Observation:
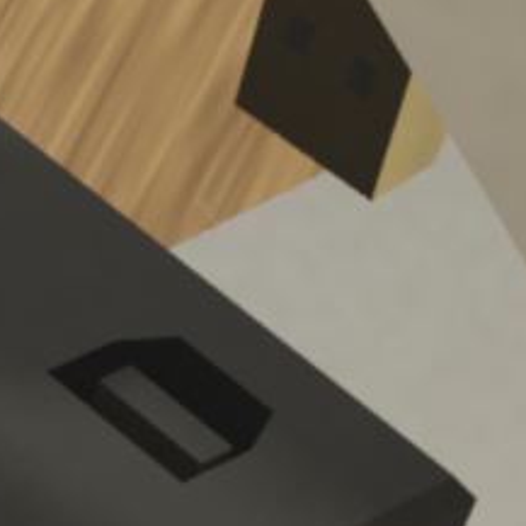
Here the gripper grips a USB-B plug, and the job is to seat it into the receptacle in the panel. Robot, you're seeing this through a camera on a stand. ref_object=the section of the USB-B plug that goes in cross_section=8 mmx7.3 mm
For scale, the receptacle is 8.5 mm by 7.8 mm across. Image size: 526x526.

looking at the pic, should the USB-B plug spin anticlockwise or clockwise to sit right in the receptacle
clockwise
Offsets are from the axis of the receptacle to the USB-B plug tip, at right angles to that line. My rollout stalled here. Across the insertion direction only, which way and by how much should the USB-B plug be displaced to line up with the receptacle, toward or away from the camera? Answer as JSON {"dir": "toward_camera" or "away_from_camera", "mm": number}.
{"dir": "toward_camera", "mm": 7}
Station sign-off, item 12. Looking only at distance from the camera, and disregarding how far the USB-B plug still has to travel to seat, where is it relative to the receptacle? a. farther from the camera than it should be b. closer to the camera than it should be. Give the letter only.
a
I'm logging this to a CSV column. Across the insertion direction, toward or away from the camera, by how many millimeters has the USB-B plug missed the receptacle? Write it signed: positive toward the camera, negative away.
-7
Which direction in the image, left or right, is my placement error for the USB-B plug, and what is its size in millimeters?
Right, 3 mm
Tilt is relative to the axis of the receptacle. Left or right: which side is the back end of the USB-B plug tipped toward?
Left
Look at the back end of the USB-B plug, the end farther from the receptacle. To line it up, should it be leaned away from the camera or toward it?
Away
